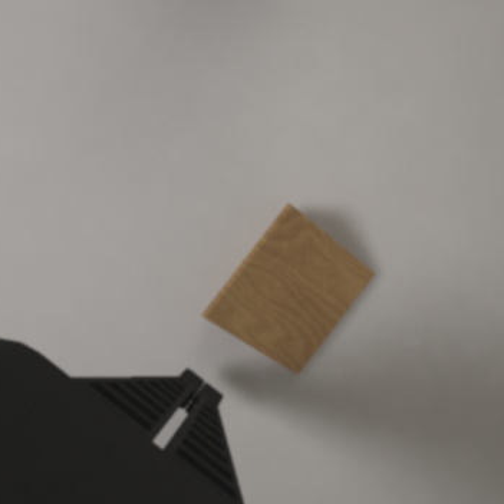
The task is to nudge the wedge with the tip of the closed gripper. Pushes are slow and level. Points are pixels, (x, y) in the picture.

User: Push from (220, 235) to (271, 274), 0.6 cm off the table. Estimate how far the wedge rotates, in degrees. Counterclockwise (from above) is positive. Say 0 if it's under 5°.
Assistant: 0

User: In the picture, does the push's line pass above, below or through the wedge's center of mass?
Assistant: Through it
